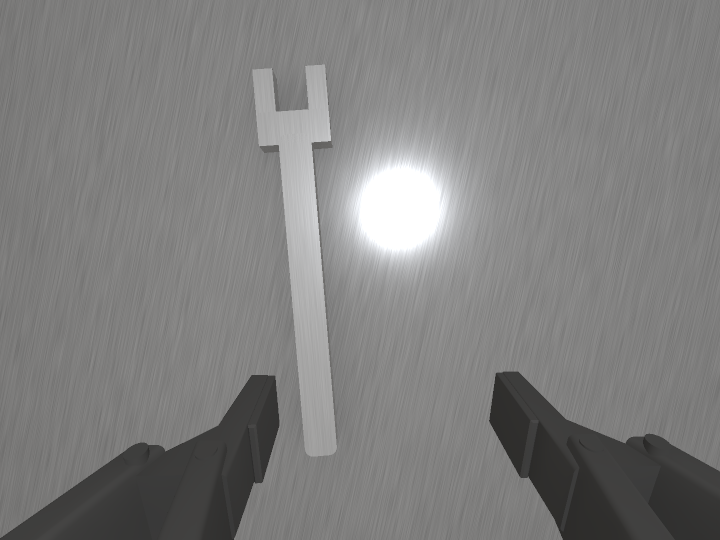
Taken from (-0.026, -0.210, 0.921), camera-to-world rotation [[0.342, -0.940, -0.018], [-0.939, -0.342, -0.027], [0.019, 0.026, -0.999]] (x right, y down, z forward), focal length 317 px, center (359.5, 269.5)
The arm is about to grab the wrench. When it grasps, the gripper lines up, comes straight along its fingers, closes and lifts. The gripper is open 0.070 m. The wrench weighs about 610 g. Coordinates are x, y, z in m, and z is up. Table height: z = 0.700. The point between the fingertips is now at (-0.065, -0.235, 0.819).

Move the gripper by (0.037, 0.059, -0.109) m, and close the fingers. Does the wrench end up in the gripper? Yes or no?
Yes

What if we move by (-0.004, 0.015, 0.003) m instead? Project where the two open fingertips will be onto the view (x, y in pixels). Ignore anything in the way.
(227, 401) and (447, 397)

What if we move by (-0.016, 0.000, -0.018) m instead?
(274, 419) and (457, 416)
